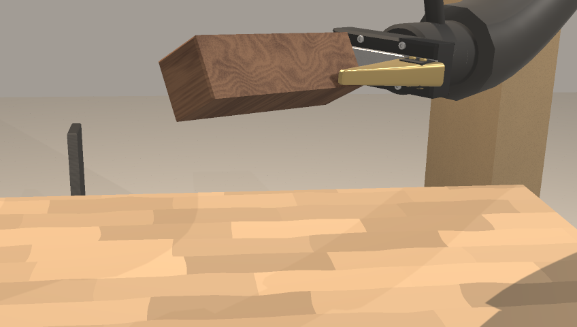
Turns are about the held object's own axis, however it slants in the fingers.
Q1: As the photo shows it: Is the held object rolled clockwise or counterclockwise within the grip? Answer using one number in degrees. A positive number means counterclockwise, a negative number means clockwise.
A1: 31
